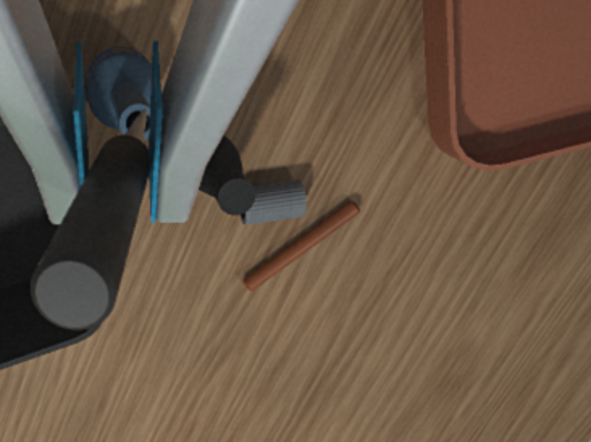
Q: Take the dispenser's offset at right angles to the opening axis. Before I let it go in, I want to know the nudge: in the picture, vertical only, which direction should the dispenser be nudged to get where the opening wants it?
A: Down
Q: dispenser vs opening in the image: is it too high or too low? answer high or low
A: high
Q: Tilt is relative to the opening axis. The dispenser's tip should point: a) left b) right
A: a
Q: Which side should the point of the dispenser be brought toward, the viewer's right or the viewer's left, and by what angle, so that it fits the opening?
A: The viewer's left, 10°
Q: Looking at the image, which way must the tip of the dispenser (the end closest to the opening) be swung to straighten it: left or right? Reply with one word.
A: left
